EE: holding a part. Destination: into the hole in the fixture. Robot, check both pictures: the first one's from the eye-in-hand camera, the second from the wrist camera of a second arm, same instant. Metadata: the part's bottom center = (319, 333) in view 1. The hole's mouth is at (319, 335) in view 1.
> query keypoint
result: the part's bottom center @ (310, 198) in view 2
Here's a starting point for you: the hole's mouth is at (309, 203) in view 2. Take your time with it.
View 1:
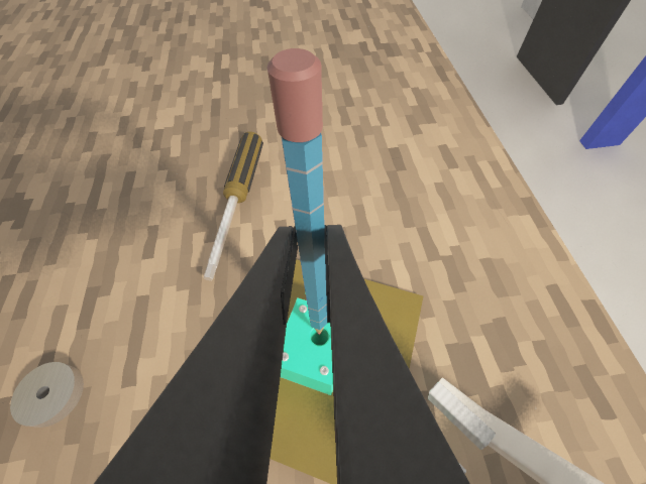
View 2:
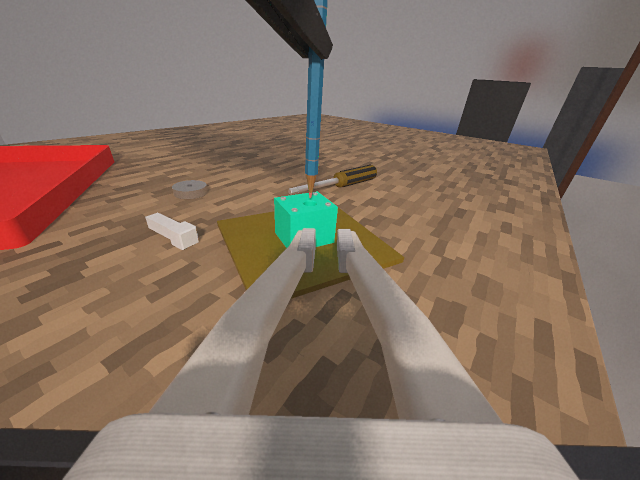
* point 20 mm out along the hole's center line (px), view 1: (318, 323)
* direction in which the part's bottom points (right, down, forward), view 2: [-0.06, 0.85, 0.53]
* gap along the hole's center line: 4.2 mm
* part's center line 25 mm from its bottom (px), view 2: (311, 165)
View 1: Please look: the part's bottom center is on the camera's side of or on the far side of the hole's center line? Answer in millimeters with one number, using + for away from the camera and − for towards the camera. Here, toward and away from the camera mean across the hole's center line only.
0.1
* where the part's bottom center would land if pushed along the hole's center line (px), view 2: (310, 203)
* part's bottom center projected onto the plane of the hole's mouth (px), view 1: (319, 335)
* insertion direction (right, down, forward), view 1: [0.02, 0.54, 0.84]
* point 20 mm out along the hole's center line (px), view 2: (310, 177)
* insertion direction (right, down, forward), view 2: [-0.06, 0.85, 0.53]
